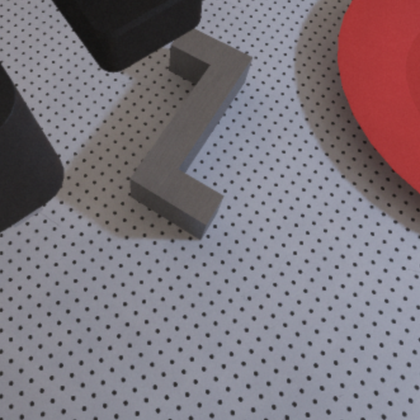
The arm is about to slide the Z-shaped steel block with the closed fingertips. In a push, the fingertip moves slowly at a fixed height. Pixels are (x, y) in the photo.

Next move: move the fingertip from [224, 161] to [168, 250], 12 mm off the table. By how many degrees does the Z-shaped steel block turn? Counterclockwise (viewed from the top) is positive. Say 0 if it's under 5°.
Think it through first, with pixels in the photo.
In the photo, it goes mostly down.
The center of mass is at [193, 125]. Projected to the push's height, it's at [192, 129].
The push's line passes right of the center of mass.
Pushing down, right of the center of mass, turns it clockwise.
Answer: -19
